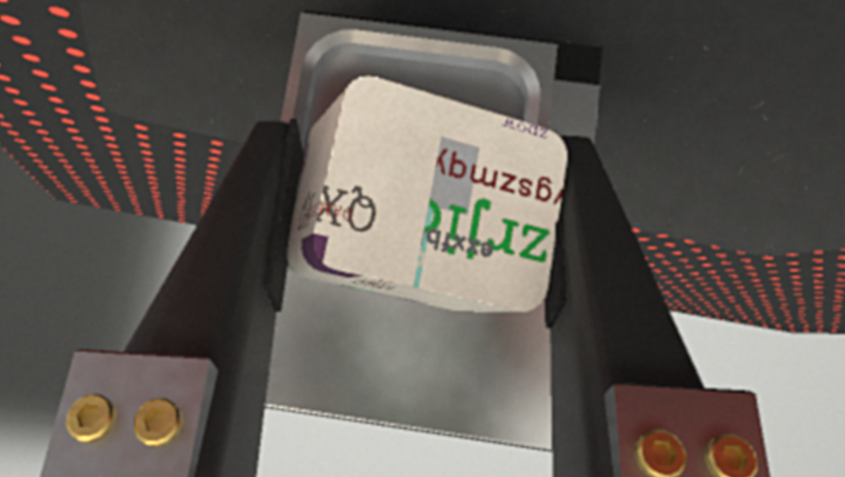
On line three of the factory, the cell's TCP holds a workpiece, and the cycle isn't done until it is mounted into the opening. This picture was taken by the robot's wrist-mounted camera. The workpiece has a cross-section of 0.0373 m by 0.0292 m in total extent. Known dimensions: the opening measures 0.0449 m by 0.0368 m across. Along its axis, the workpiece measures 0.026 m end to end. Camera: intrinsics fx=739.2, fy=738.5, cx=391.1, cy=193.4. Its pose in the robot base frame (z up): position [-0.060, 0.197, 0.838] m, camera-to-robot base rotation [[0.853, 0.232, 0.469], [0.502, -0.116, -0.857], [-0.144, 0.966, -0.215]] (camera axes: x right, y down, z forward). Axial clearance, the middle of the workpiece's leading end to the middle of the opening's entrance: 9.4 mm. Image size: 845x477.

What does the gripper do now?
Tilt the workpiece's rear end 19° left and 4° up in the image, pivoting on its leading end. Roll it 3° counterclockwise, as seen from its rear end. Move the workpiece 3.2 mm right and 18.7 mm up in the image. Then slide it straight in.
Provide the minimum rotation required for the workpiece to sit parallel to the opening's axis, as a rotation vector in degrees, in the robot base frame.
[-1, -1, 19]
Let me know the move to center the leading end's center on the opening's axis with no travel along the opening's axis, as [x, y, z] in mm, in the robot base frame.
[0.4, 0.3, -18.9]
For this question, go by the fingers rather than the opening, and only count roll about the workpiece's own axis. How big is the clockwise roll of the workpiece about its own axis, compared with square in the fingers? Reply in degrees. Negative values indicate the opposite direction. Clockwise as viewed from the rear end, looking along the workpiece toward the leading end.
+8
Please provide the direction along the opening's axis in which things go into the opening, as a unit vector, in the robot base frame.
[0.53, -0.85, 0.00]
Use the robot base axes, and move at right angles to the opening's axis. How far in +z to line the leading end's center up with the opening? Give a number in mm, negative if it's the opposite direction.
-18.9
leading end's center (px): [395, 215]
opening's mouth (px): [412, 132]
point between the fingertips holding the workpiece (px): [421, 142]
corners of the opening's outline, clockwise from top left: [317, 34], [534, 61], [514, 237], [286, 206]
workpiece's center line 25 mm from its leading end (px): [446, 195]
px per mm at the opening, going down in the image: 4.8
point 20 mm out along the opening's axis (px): [412, 97]
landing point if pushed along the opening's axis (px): [396, 224]
